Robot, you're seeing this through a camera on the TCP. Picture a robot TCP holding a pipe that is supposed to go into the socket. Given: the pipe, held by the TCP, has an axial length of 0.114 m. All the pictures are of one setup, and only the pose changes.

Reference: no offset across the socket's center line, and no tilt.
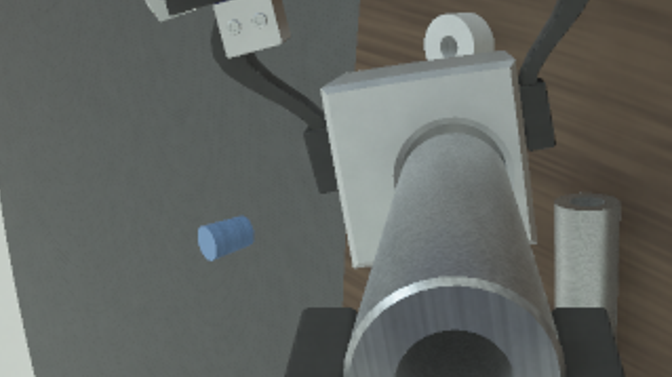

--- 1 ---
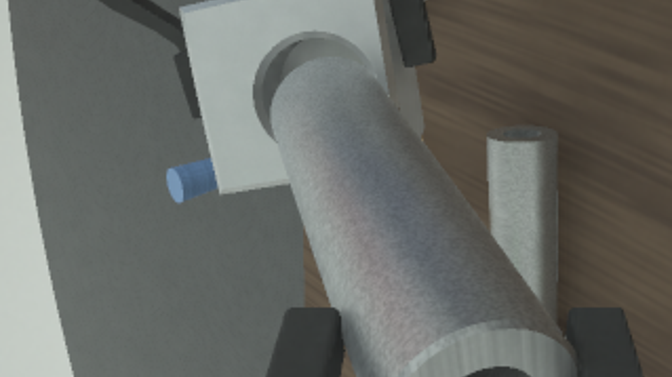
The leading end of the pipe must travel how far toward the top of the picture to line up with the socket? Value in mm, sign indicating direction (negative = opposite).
3

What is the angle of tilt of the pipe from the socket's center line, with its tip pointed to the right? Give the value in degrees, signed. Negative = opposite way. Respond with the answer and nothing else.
-21

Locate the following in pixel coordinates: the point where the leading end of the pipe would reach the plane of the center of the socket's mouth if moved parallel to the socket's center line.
x=335, y=105

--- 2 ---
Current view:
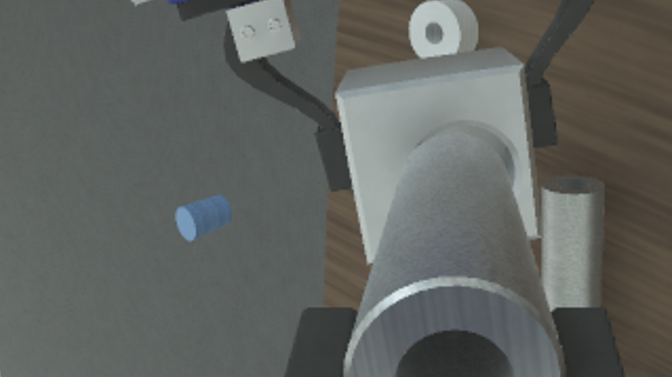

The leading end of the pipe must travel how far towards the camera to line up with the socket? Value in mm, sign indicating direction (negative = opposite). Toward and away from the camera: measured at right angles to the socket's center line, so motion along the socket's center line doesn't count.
-4

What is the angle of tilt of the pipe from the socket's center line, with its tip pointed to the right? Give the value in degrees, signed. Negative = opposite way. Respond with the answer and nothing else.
3

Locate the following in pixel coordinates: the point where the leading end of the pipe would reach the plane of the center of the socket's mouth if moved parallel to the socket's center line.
x=449, y=166

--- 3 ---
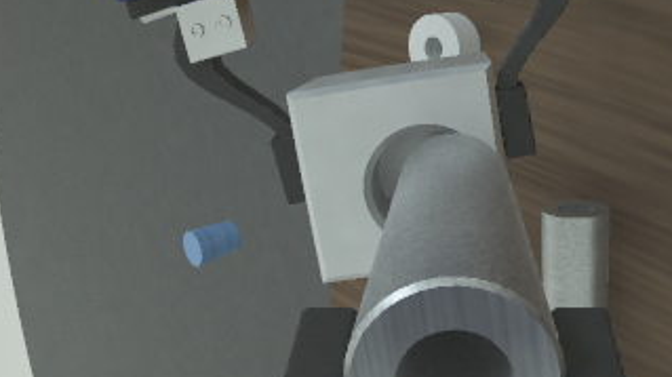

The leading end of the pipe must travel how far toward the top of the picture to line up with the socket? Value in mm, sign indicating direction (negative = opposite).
0

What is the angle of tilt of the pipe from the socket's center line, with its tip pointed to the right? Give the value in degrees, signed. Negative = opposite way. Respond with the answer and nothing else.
0

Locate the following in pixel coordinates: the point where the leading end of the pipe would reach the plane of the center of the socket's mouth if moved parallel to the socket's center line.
x=454, y=187

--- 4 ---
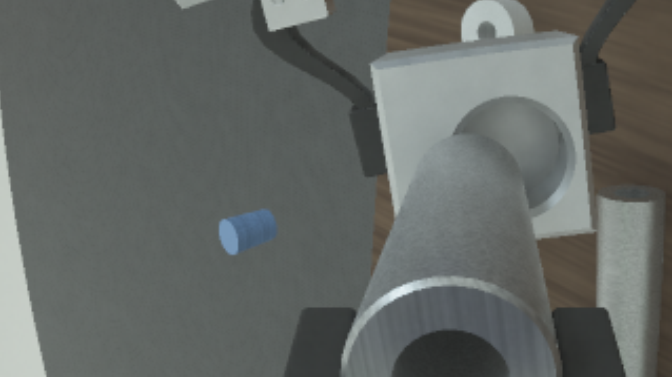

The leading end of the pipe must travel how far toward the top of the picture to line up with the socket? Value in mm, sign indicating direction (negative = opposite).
8

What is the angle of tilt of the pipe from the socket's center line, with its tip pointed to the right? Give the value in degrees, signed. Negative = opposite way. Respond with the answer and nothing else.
1

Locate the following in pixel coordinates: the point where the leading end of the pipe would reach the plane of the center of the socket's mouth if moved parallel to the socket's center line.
x=468, y=186

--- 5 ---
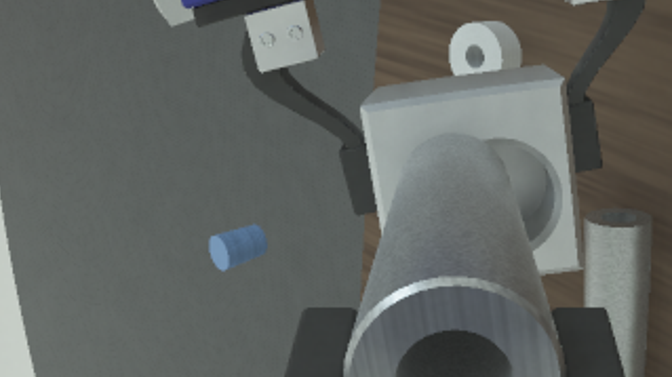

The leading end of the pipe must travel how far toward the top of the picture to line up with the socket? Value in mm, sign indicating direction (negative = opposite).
-4

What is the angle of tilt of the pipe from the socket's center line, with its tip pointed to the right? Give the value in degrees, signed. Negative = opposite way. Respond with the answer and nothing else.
0

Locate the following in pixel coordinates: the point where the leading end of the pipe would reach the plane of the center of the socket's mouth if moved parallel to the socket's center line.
x=454, y=186

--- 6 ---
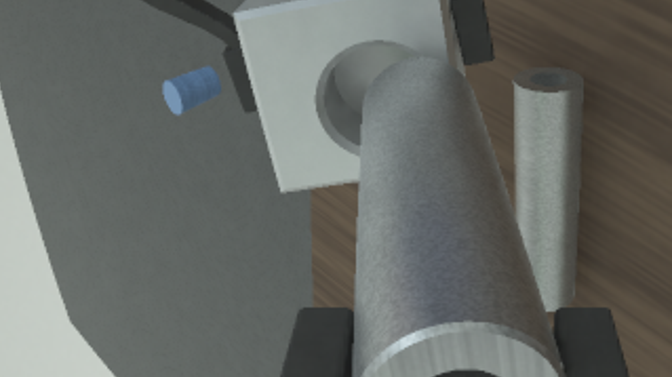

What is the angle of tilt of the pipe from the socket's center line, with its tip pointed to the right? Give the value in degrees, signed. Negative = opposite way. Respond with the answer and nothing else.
-5

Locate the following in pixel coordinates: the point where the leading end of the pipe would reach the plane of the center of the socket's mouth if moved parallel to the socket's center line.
x=420, y=104

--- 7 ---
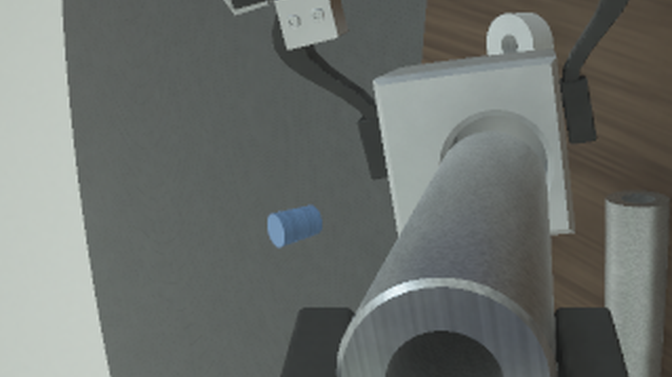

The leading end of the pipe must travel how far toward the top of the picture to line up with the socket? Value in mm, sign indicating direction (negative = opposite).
0

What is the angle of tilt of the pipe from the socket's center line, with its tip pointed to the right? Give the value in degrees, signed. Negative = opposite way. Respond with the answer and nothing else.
0

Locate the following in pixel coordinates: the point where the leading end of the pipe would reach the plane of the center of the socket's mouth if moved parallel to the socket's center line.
x=496, y=166
